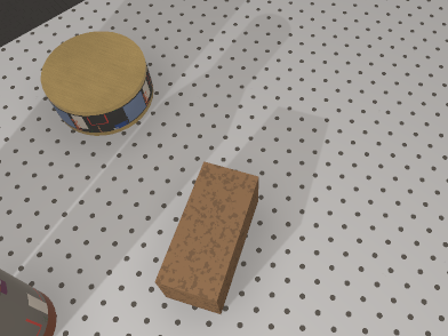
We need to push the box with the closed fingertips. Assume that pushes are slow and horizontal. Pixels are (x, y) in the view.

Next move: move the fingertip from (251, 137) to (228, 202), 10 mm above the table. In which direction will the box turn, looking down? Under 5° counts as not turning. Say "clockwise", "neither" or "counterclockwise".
neither
